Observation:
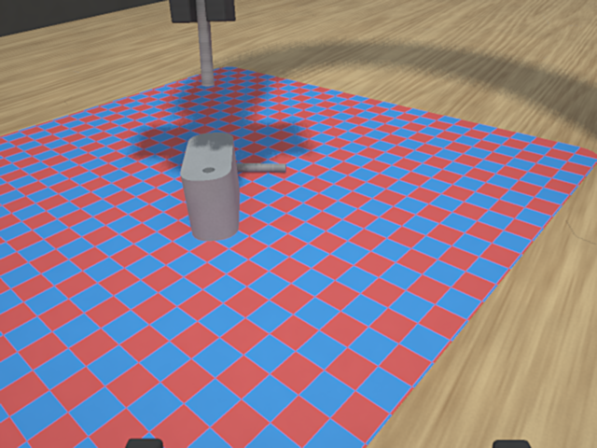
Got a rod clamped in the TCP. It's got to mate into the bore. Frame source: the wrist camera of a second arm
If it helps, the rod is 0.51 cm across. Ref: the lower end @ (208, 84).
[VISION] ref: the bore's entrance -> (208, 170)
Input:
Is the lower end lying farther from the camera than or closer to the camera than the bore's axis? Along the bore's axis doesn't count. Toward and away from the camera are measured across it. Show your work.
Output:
Lower end at (208, 84), bore at (208, 170)
Gap along the axis ≈ 36.8 mm
Pushed straight in, it lands at (219, 163)
Its miss has a component of 5.4 px farther from the camera
Scale that way ≈ 0.96 px/mm
Offset = 5.4 / 0.96 = 5.6 mm
So: Farther
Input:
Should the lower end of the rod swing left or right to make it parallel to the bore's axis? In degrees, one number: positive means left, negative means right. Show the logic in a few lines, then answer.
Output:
Lower end at (208, 84)
30 mm back along its center line: (202, 7)
If it were straight, that would be at (196, 8)
The difference has a component of 6.2 px right
At about 2.59 px/mm, that's 6.2 / 2.59 = 2.4 mm
Its tail end leans asin(2.4 / 30) = 5° that way, so its lower end points left
So: -5
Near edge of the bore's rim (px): (209, 172)
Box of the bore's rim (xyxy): [202, 167, 214, 172]
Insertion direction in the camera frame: [0.04, 0.83, 0.55]
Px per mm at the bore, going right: 2.2
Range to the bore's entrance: 22.5 cm
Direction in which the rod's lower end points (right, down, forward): [-0.03, 0.87, 0.50]
